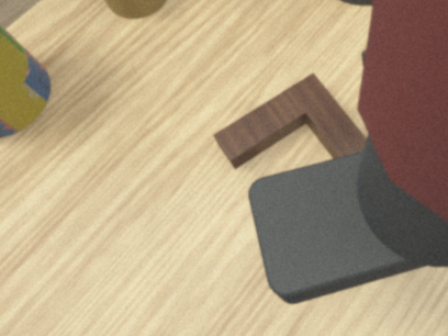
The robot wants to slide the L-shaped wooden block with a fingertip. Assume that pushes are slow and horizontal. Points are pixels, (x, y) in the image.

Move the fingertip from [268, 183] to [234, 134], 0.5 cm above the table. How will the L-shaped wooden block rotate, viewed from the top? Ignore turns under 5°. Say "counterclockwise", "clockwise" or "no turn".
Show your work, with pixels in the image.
In the image, it goes mostly up.
The center of mass is at [308, 132].
The push's line passes left of the center of mass.
Pushing up, left of the center of mass, turns it clockwise.
Answer: clockwise
